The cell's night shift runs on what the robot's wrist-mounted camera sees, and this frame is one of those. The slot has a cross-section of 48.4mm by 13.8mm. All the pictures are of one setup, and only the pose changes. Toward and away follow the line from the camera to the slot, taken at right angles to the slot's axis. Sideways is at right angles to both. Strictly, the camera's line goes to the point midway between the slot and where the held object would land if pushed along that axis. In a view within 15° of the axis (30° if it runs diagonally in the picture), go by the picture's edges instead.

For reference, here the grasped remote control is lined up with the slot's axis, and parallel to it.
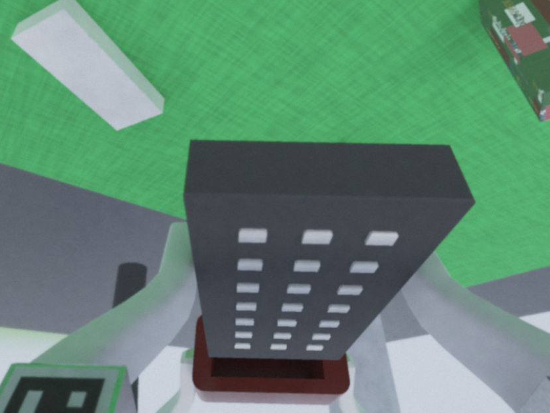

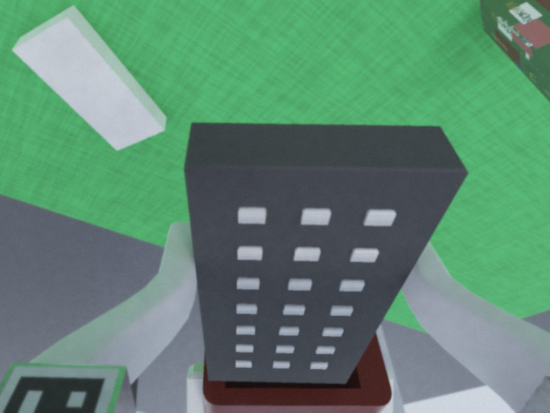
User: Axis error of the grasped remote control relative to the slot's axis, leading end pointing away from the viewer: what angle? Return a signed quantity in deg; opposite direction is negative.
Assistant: 0
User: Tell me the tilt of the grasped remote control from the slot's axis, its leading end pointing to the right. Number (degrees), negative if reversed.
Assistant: 0
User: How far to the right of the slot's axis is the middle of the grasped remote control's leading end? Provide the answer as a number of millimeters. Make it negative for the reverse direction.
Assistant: -6
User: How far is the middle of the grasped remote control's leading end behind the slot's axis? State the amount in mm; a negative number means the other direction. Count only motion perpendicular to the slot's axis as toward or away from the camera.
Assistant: -2
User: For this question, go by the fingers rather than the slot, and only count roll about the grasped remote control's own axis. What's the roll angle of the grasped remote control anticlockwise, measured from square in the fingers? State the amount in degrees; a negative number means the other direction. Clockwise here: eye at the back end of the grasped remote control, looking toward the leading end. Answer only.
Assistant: 0

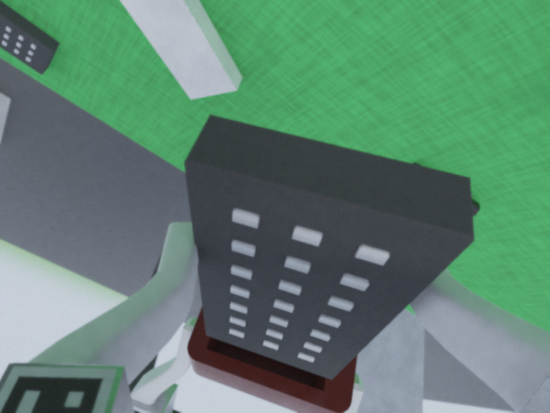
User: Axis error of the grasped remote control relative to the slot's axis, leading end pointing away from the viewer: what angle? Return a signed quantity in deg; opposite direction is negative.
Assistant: 0
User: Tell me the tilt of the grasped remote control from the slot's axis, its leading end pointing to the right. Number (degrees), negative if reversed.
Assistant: 0
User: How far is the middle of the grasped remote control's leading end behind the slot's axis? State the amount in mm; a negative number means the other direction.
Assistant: 0
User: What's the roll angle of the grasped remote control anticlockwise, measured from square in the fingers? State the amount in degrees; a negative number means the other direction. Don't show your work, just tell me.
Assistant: -17
